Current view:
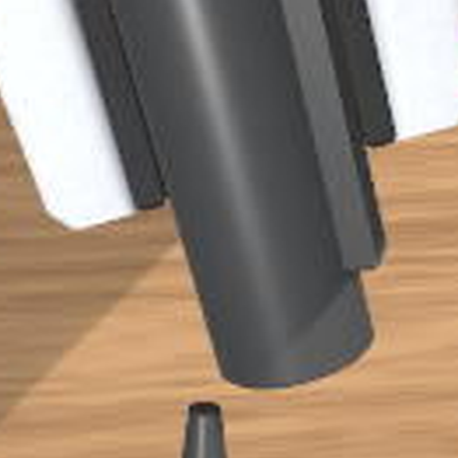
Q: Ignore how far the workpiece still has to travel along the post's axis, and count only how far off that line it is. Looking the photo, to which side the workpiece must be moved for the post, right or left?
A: Left

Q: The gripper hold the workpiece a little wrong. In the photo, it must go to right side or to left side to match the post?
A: Left side

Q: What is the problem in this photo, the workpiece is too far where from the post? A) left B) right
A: B

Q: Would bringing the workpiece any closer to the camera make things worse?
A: No

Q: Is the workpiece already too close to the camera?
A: No

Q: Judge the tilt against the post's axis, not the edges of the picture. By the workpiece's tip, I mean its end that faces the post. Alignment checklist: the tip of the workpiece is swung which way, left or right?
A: right

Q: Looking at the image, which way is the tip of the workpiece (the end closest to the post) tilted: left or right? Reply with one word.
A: right
